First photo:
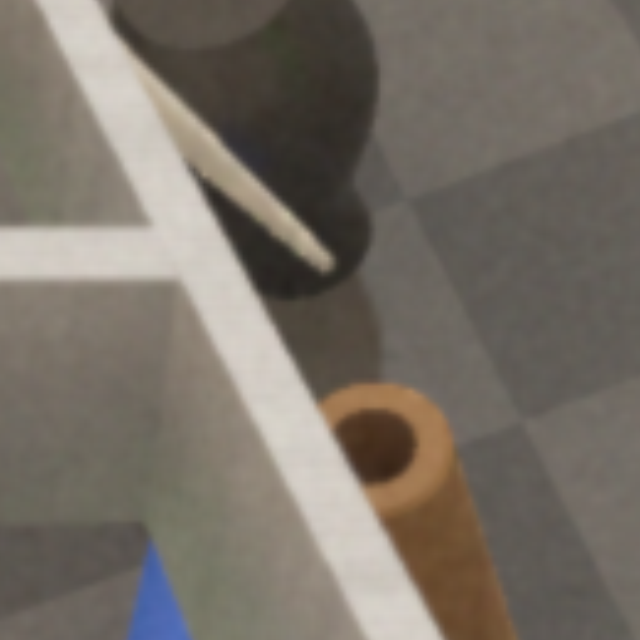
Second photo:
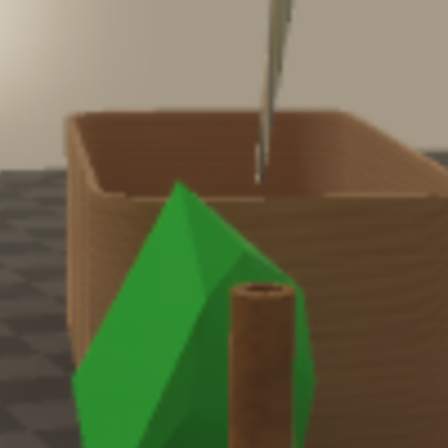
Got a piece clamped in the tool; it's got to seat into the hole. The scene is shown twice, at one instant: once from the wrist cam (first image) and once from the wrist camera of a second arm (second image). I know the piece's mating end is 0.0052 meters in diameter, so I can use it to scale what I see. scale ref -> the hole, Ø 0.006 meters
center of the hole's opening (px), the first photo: (371, 446)
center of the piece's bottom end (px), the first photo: (326, 264)
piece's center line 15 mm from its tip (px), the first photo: (190, 139)
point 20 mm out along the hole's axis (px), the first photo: (304, 249)
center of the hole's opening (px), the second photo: (263, 288)
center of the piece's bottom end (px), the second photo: (259, 180)
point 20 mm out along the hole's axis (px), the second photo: (265, 163)
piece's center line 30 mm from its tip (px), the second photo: (281, 4)
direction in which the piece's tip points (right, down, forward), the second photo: [-0.04, 0.82, 0.57]
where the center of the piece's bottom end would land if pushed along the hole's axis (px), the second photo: (257, 287)
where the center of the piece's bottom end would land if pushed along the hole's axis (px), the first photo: (383, 433)
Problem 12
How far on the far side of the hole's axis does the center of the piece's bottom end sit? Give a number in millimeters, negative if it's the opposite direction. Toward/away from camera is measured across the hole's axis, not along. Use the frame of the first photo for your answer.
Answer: 0.7
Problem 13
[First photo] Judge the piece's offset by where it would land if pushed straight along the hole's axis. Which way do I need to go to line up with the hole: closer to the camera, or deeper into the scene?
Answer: Closer to the camera.
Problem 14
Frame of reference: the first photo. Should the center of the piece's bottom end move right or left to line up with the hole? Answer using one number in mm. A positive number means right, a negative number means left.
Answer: -1.0
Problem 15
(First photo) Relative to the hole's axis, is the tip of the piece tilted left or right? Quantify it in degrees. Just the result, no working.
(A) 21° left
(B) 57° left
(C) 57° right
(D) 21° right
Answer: D
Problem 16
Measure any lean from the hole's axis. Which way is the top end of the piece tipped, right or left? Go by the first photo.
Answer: It's tipped left.
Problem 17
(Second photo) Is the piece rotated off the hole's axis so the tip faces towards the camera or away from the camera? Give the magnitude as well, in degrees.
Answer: away, 21°
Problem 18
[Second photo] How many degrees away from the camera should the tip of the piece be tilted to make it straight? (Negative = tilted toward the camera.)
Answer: -21°
